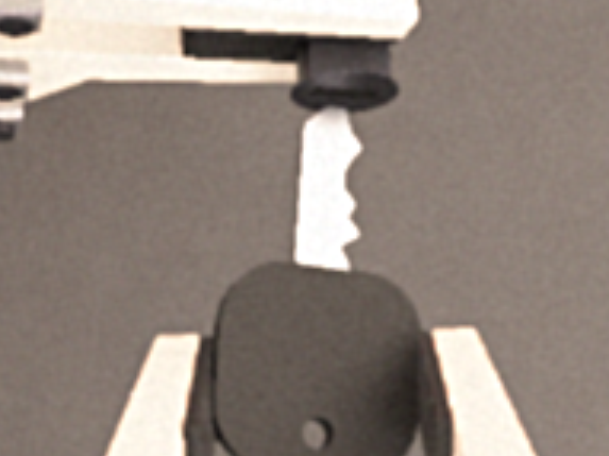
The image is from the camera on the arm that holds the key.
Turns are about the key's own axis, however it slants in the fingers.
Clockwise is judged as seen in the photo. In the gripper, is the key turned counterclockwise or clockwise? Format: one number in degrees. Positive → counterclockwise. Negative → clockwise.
-17
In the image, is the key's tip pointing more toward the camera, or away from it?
Away
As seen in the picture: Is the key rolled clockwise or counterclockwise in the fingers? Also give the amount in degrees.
Clockwise, 17°
